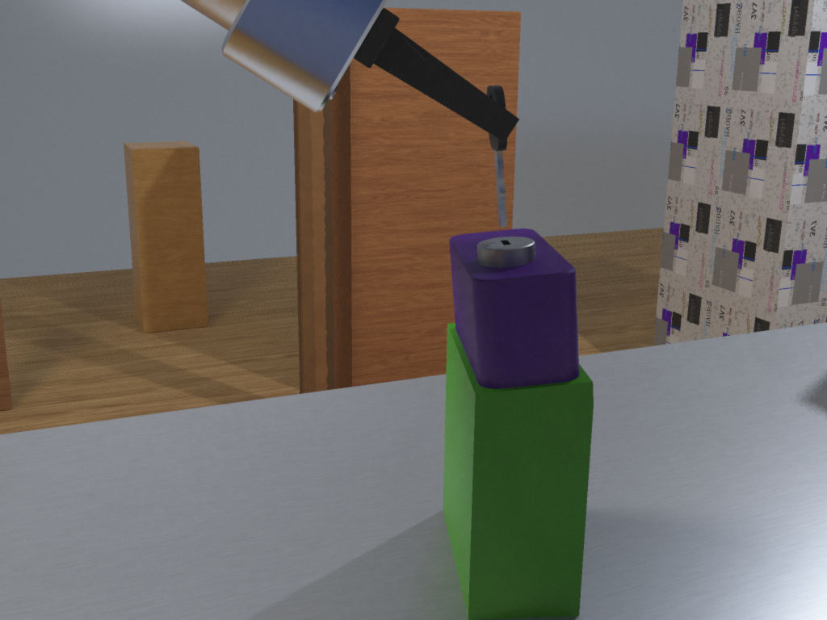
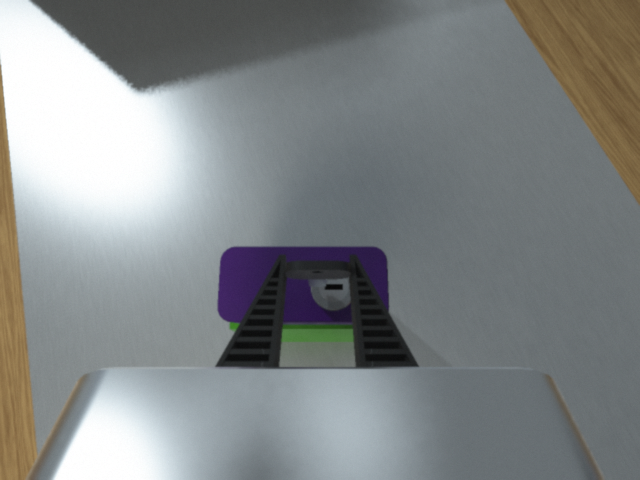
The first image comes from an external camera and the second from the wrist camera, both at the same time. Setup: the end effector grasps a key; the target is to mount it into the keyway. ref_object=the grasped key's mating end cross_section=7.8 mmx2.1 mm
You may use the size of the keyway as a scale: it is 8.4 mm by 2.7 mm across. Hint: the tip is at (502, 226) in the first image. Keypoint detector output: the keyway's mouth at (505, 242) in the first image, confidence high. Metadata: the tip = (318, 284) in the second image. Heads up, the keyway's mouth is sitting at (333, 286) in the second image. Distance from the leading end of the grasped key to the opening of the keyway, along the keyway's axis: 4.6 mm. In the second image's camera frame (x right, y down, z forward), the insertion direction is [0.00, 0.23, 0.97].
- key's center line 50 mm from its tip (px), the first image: (494, 88)
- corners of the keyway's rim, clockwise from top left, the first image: (500, 240), (507, 240), (511, 244), (504, 245)
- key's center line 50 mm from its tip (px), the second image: (317, 265)
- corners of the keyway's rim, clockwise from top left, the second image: (324, 283), (342, 283), (342, 289), (324, 289)
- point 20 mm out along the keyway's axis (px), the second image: (335, 281)
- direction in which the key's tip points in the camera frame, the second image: [0.00, 0.23, 0.97]
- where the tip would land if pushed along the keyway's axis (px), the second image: (318, 285)
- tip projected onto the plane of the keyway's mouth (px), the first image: (503, 238)
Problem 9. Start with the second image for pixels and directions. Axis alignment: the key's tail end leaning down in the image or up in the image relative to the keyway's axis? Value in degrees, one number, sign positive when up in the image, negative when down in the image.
0
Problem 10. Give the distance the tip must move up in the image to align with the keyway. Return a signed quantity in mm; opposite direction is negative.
-0.4
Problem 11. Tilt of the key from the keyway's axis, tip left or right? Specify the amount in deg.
0°
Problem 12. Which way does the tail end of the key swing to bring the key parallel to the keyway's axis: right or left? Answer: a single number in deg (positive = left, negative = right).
0
